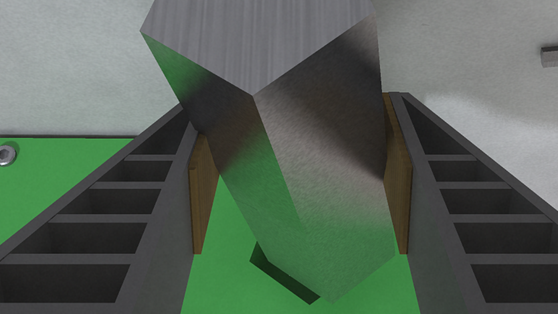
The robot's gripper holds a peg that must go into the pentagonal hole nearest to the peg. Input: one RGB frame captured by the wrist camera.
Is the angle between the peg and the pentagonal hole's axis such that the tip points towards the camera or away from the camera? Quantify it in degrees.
1 deg away
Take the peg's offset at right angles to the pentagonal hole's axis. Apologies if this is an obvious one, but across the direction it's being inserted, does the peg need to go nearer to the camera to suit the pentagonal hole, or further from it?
further
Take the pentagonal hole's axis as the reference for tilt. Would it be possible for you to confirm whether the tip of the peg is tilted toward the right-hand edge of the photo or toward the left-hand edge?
It is tilted toward the right-hand edge.
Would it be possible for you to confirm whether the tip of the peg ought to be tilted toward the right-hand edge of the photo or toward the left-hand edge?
It ought to be tilted toward the left-hand edge.
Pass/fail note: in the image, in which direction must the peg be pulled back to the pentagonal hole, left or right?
Left
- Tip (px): (330, 238)
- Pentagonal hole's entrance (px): (309, 242)
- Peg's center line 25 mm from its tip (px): (317, 195)
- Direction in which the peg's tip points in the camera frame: [0.14, 0.48, 0.87]
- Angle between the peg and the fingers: 51 deg
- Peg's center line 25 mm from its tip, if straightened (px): (337, 194)
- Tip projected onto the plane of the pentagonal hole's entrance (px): (328, 255)
